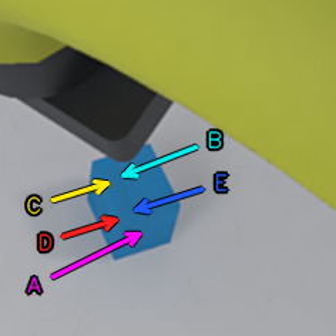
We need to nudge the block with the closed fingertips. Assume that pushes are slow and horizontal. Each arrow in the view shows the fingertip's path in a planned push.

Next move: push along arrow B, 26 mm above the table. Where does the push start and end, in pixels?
From (196, 147) to (124, 175)

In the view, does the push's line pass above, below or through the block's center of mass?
Above it

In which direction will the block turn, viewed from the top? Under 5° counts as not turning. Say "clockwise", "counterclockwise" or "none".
counterclockwise
